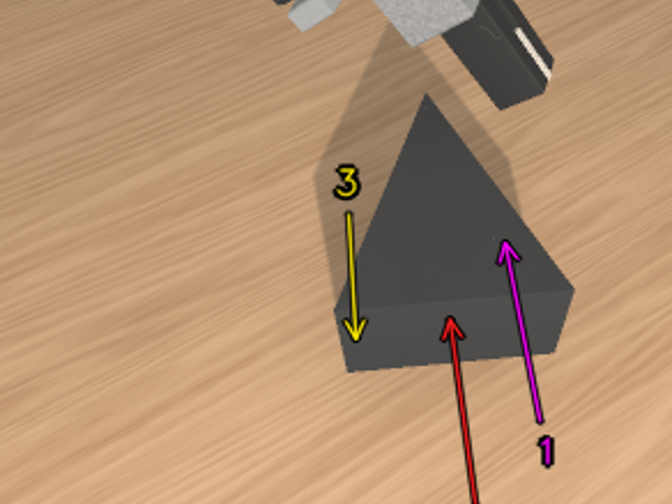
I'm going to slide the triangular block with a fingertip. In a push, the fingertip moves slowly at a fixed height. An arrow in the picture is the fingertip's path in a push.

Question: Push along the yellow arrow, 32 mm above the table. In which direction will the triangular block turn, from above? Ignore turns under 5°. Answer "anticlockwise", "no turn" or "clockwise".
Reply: anticlockwise
